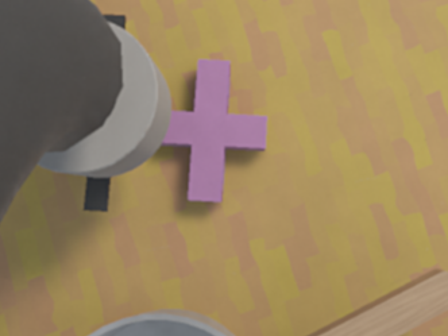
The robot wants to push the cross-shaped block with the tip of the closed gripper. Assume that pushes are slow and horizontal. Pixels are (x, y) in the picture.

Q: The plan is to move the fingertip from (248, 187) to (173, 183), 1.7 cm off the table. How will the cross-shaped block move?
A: It slides, and turns clockwise by about 40° (seen from above).
